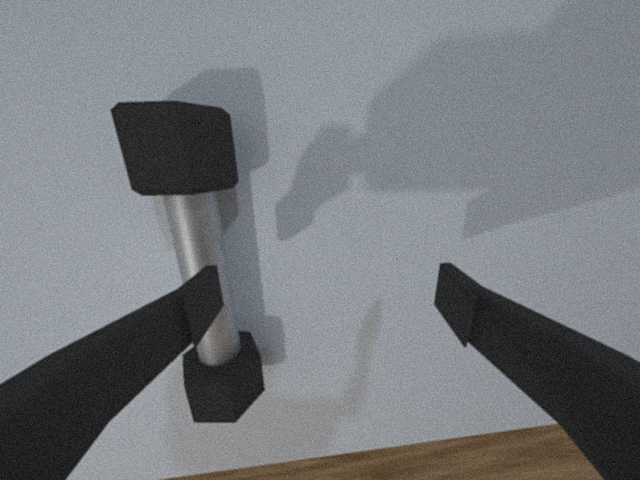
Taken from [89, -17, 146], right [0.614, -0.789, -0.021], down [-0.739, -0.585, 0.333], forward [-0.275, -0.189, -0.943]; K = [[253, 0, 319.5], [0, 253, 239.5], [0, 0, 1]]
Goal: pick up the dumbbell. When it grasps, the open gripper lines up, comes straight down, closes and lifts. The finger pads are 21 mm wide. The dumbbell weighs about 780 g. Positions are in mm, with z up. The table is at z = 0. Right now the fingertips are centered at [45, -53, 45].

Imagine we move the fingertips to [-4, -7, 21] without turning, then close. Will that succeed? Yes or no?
Yes

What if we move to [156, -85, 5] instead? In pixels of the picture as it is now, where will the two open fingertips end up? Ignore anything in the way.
[417, 130] and [614, 125]

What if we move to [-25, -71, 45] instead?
[185, 392] and [363, 393]

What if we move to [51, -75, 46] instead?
[266, 303] and [479, 302]

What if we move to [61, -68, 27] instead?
[275, 262] and [465, 260]
